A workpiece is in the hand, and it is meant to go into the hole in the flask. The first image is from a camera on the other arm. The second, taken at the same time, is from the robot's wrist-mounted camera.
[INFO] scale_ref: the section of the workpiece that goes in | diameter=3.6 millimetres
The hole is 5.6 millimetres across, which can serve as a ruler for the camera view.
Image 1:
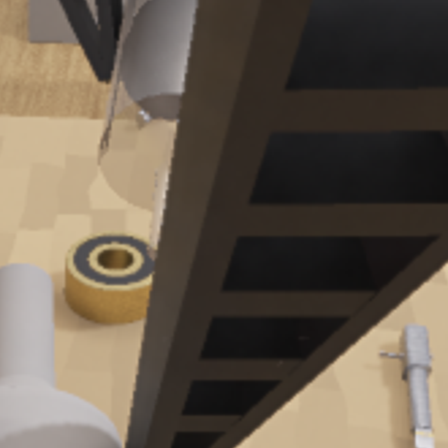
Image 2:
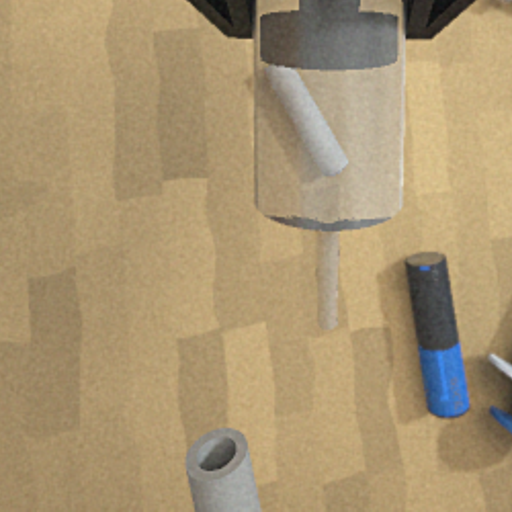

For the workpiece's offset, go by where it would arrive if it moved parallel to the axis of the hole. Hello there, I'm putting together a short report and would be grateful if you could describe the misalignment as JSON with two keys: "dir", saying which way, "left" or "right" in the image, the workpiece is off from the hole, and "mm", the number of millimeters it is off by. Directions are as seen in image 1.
{"dir": "right", "mm": 18.8}

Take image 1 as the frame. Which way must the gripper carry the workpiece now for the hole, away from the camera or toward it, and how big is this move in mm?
Toward the camera, 6.3 mm.

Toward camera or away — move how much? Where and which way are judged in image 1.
6.3 mm toward the camera.

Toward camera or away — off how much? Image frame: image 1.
6.3 mm away from the camera.

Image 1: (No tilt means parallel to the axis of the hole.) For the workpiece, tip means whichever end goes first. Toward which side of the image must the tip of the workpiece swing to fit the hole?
Right

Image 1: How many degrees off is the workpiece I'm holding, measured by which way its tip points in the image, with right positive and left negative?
-10°

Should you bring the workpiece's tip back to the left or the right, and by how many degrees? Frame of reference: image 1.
The right, 10°
